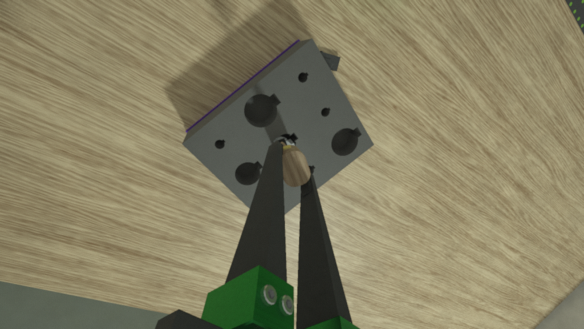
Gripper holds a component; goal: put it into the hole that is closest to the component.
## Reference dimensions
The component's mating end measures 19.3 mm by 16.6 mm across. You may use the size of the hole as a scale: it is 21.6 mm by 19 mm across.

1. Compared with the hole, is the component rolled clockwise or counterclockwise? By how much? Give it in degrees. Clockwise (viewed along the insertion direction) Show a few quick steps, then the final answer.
Across its leading end, its midline runs from (272, 147) to (289, 141)
Matched to the hole, that would run from (273, 150) to (287, 139)
So it's rolled about 18° clockwise
Answer: clockwise, 18°
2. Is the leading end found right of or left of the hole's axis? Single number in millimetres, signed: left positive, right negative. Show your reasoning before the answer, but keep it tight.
Leading end at (280, 144), hole at (286, 143)
Gap along the axis ≈ 2.4 mm
Pushed straight in, it lands at (280, 143)
Its miss has a component of 6.0 px left
Scale that way ≈ 0.94 px/mm
Offset = 6.0 / 0.94 = 6.4 mm
Answer: 6.4
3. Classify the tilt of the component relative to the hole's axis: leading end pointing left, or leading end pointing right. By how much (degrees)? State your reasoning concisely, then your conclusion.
Leading end at (280, 144)
50 mm back along its center line: (286, 154)
If it were straight, that would be at (293, 162)
The difference has a component of 6.5 px left
At about 1.16 px/mm, that's 6.5 / 1.16 = 5.6 mm
Its back end leans asin(5.6 / 50) = 6° that way, so its leading end points right
Answer: right, 6°
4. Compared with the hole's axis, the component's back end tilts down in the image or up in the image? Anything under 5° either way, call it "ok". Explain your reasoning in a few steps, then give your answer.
Leading end at (280, 144)
50 mm back along its center line: (286, 154)
If it were straight, that would be at (293, 162)
The difference has a component of 7.7 px up in the image
At about 1.11 px/mm, that's 7.7 / 1.11 = 6.9 mm
Its back end leans asin(6.9 / 50) = 8° that way, so its leading end points down in the image
Answer: up
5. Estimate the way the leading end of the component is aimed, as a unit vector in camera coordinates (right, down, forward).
[-0.14, -0.25, 0.96]
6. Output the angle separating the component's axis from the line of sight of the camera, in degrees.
11°
